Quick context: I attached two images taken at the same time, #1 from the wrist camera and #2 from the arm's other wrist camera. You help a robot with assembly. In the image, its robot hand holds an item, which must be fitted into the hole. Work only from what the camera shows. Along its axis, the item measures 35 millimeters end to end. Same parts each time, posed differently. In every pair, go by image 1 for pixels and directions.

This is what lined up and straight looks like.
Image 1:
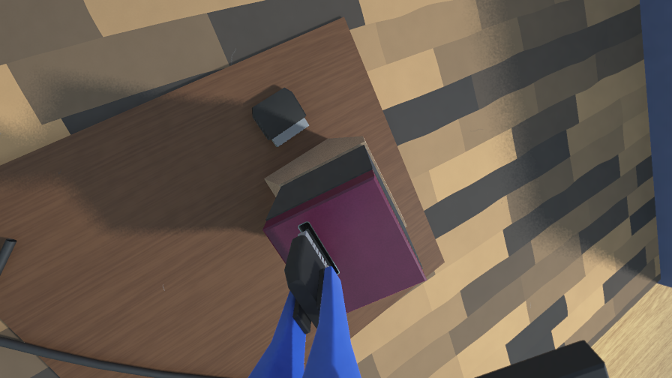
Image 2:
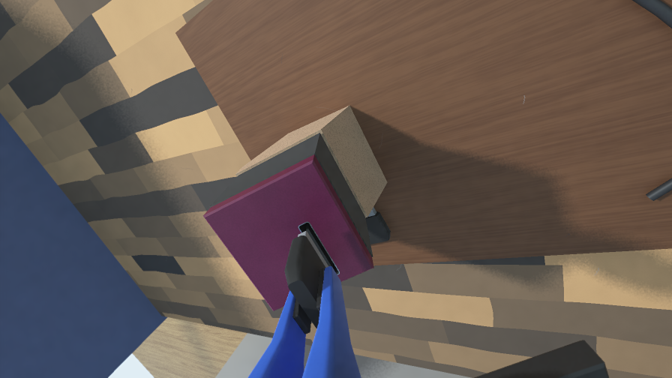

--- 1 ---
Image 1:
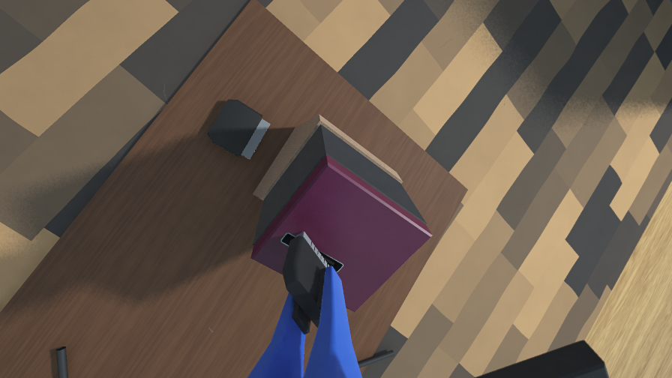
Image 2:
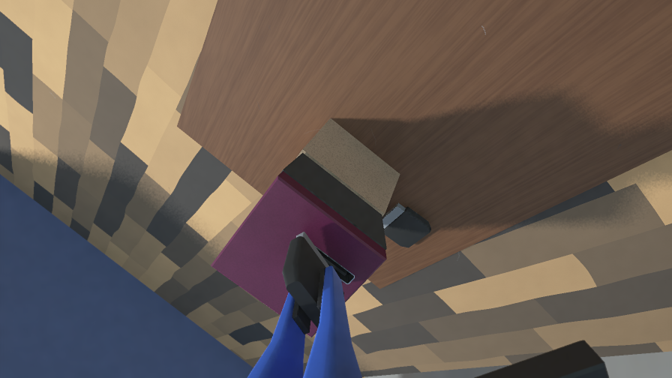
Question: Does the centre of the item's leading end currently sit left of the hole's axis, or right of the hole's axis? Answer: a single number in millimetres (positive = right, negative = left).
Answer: 2.5
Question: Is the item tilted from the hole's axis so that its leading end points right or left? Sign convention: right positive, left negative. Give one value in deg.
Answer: 4.9
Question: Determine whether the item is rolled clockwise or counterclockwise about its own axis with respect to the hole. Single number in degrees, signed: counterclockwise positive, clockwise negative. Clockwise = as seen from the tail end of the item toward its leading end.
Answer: -21.0
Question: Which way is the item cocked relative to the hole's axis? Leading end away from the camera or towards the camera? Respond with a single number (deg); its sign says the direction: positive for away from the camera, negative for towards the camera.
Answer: 5.1

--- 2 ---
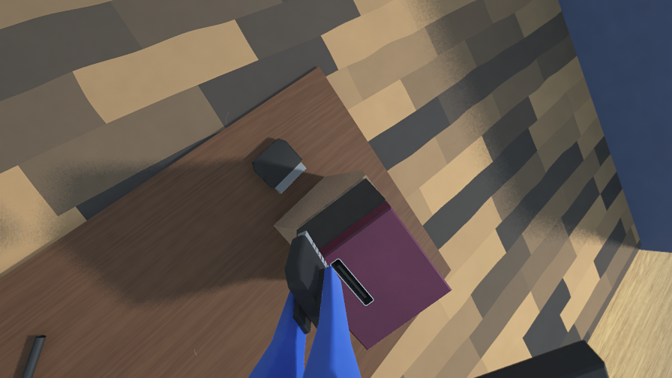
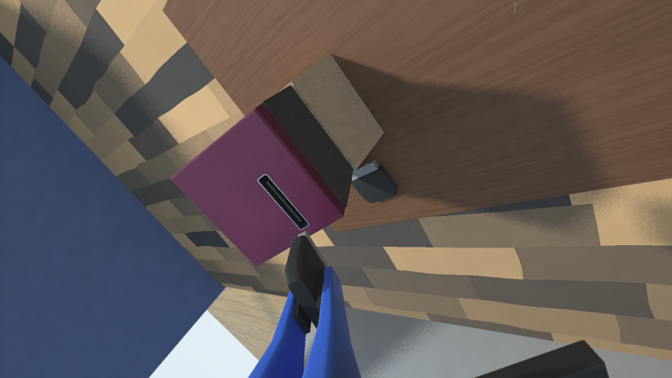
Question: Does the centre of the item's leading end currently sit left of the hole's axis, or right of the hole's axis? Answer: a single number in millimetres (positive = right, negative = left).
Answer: -13.8
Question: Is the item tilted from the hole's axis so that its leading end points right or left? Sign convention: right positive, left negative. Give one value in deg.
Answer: 7.9
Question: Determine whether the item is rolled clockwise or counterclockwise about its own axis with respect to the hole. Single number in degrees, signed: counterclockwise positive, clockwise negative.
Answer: -8.8
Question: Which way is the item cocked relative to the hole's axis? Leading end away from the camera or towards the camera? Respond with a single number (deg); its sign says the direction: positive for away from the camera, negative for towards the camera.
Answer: -4.0
